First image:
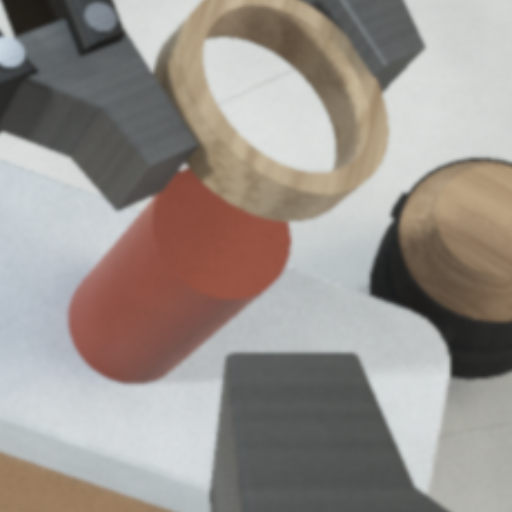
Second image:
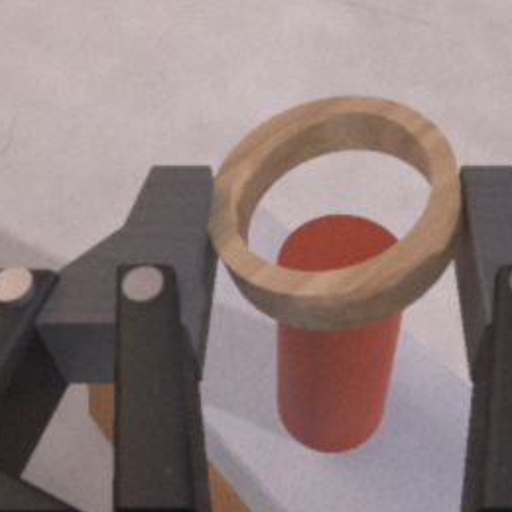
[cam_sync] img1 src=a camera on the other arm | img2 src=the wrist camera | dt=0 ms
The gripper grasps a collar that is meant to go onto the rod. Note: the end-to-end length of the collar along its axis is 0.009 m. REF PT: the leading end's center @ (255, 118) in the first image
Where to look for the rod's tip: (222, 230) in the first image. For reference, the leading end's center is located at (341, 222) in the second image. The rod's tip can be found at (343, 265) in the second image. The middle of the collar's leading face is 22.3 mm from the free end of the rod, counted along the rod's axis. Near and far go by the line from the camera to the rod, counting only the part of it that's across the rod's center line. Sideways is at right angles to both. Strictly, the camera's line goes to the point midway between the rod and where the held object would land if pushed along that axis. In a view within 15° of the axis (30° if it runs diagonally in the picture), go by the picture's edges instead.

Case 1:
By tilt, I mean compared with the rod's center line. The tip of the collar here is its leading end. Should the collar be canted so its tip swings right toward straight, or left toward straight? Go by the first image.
Right
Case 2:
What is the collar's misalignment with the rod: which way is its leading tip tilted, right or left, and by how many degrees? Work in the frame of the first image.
Left, 3 degrees
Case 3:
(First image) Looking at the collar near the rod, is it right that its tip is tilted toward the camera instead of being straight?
Yes
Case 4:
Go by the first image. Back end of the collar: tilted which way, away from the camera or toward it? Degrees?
Away from the camera, 14°
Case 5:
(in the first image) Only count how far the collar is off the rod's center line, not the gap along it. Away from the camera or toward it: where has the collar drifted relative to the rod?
Away from it
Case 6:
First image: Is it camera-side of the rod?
No.
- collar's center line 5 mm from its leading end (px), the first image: (274, 100)
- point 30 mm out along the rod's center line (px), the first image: (299, 152)
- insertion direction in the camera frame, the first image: [-0.26, 0.35, 0.90]
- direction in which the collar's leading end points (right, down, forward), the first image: [-0.44, 0.46, 0.77]
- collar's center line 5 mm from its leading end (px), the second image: (334, 200)
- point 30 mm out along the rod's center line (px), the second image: (355, 140)
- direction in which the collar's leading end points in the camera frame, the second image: [0.20, 0.70, 0.69]
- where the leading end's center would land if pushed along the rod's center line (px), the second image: (334, 310)
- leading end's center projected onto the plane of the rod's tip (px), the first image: (202, 177)
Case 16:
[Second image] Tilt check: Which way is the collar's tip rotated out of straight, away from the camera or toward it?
The tip is rotated 3° away from the camera.
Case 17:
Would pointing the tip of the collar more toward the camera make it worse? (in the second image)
No
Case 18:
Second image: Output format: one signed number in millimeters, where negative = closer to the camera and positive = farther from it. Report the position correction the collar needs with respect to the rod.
9.0
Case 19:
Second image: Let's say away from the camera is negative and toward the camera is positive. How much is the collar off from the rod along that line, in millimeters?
+9.0 mm
